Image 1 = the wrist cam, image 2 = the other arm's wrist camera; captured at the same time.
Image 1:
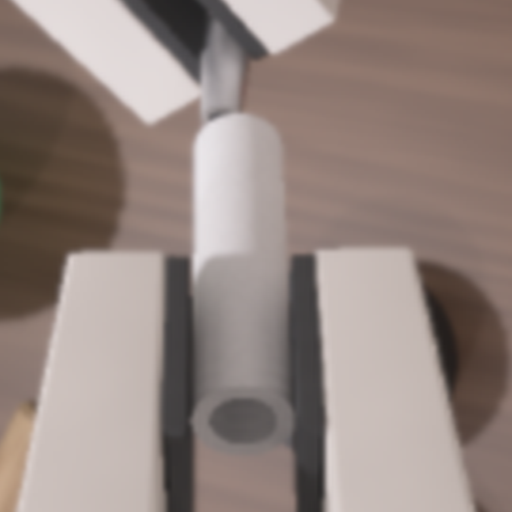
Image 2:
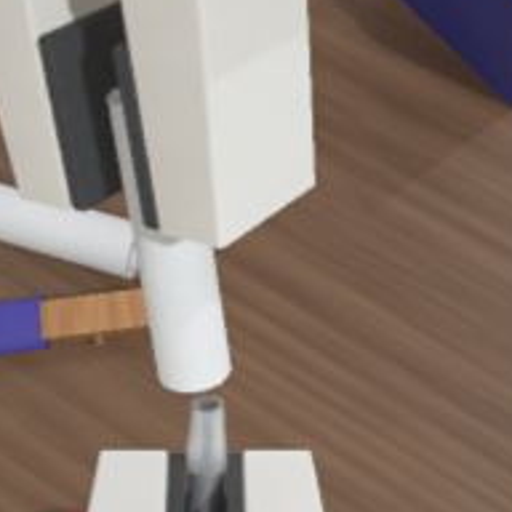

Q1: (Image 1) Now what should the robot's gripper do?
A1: Tilt the held object's tail end 3° left and 9° away from the camera, pivoting on its leading end. Move the held object 1.6 mm left. Then slide it straight on.
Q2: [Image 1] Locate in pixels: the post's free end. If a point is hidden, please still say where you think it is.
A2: [221, 119]
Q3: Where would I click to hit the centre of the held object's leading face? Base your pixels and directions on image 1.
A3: [238, 145]
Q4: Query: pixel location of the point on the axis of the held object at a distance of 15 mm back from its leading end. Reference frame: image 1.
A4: [240, 272]
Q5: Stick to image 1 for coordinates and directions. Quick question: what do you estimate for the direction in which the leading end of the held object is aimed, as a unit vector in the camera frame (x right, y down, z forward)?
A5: [0.00, -0.56, 0.83]
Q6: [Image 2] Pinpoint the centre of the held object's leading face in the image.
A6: [195, 373]
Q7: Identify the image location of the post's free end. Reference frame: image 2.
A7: [207, 403]
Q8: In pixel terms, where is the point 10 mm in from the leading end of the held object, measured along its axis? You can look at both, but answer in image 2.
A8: [180, 285]
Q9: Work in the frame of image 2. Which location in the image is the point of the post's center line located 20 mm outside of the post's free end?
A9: [210, 214]
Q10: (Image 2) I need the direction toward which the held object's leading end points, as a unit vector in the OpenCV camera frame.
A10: [0.14, 0.88, 0.45]
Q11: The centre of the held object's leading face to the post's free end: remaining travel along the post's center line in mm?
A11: 2.8 mm
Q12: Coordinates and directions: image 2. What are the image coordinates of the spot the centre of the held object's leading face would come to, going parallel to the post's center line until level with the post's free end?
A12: [194, 398]
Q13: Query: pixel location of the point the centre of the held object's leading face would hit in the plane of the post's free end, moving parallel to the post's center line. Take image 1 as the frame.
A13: [240, 120]
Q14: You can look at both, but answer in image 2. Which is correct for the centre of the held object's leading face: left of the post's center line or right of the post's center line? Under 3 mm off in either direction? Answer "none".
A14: none
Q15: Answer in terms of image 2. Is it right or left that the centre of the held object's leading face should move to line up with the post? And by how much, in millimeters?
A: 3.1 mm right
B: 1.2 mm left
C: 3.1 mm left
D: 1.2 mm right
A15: D
